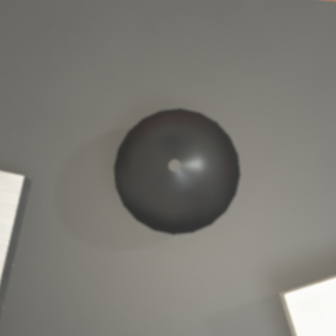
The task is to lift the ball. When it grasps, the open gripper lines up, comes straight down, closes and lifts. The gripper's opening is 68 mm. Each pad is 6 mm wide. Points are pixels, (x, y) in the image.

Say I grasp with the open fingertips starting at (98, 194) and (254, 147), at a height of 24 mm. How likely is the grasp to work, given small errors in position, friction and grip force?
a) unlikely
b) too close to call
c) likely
c
